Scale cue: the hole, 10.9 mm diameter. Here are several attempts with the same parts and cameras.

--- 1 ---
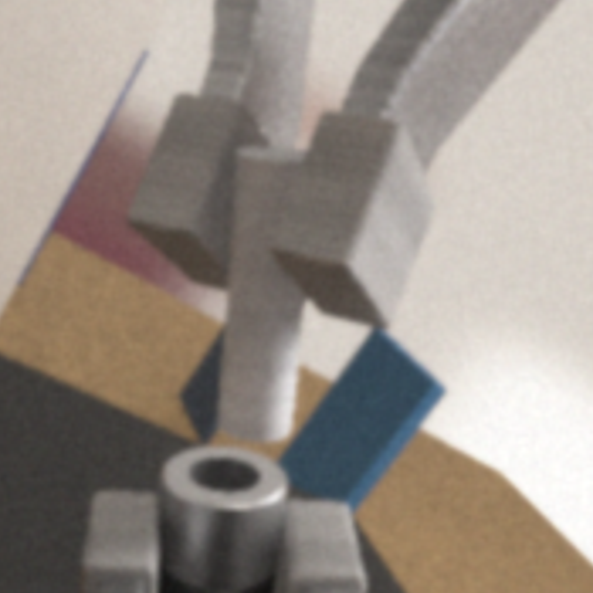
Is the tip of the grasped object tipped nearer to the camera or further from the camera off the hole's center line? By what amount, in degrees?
0°

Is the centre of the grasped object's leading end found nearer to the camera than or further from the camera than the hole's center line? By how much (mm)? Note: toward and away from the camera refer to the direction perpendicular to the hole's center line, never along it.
Nearer, 2.1 mm

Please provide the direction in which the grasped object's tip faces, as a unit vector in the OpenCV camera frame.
[-0.04, 0.89, 0.46]

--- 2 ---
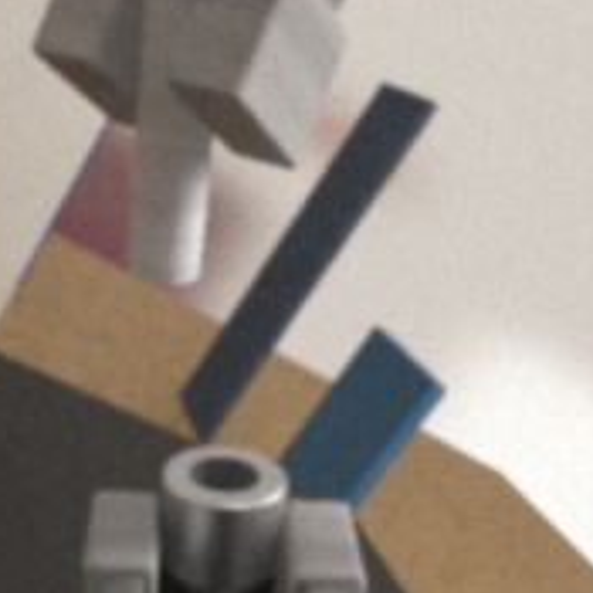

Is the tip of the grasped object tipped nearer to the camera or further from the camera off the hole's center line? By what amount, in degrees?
Further, 6°

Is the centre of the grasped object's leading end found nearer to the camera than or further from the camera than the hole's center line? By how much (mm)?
Further, 8.6 mm

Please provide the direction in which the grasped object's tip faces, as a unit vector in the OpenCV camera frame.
[-0.09, 0.84, 0.54]

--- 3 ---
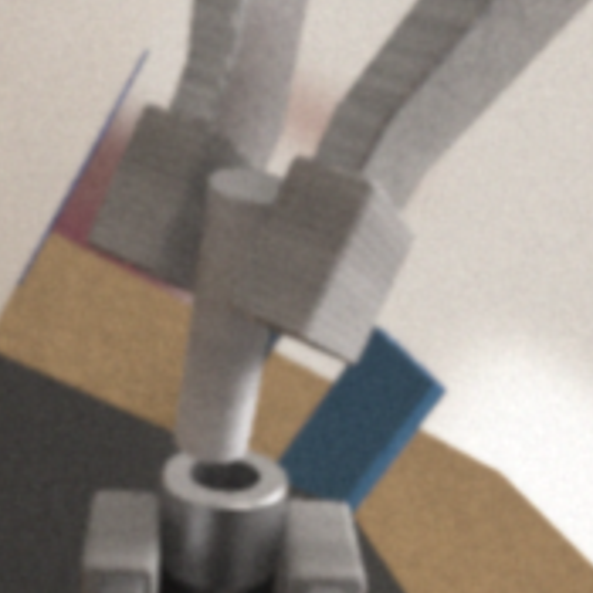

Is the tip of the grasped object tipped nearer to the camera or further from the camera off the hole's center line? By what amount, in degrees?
Further, 10°

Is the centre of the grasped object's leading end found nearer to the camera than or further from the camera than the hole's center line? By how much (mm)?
Nearer, 4.6 mm

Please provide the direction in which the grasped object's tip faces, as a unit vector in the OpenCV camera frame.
[-0.11, 0.79, 0.60]

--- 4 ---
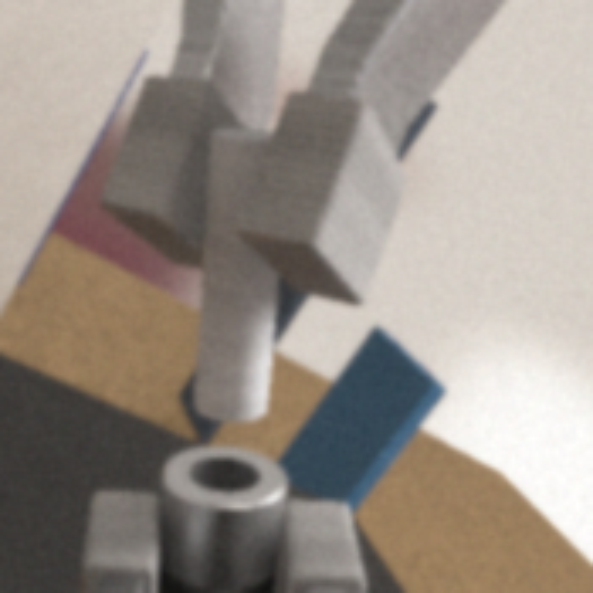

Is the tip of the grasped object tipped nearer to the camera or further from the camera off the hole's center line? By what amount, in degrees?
0°

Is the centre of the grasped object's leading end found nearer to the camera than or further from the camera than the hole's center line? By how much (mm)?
0.0 mm

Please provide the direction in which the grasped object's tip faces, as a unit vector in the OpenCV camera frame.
[-0.04, 0.89, 0.46]

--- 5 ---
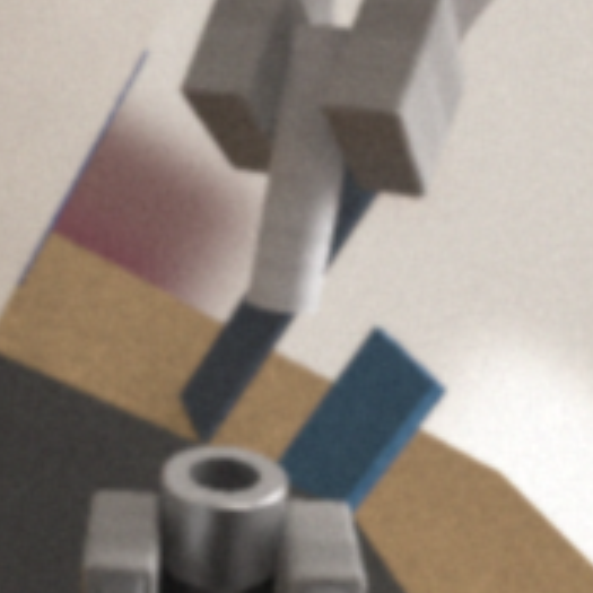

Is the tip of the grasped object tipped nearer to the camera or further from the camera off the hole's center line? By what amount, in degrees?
Nearer, 9°

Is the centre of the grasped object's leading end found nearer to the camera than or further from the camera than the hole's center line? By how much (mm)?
Further, 10.1 mm

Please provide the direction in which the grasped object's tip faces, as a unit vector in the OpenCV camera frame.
[-0.15, 0.94, 0.31]

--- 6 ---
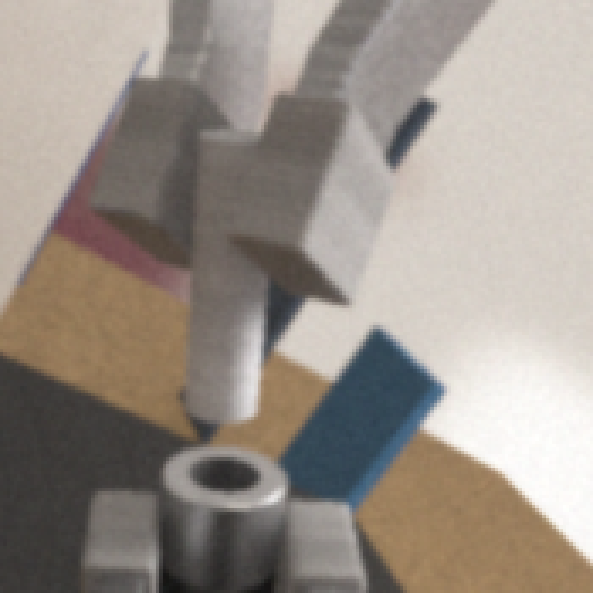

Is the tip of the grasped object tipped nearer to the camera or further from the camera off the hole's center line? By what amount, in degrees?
0°

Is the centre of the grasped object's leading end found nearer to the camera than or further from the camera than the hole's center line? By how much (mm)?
Nearer, 0.2 mm

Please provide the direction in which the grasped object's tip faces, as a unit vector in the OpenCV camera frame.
[-0.04, 0.89, 0.46]
